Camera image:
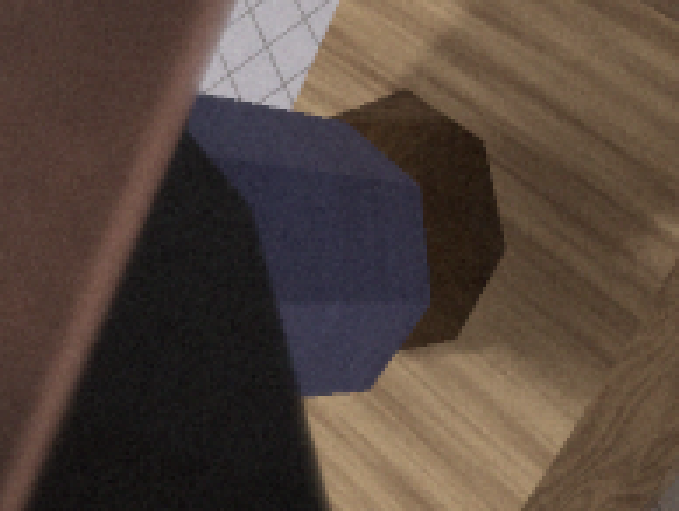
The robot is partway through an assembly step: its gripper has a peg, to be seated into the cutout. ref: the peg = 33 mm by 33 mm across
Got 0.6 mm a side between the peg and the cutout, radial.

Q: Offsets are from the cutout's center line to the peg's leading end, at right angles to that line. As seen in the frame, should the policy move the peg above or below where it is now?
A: Above
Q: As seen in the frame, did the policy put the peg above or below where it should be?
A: Below
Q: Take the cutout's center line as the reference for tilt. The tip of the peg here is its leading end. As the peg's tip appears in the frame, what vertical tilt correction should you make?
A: Tip tilted up
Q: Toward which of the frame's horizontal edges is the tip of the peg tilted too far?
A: Toward the bottom edge
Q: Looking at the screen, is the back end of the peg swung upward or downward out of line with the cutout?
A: upward
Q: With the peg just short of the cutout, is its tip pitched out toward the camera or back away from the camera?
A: Back away from the camera
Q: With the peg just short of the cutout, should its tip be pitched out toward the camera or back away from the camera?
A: Out toward the camera
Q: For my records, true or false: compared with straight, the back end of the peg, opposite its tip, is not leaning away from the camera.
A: True
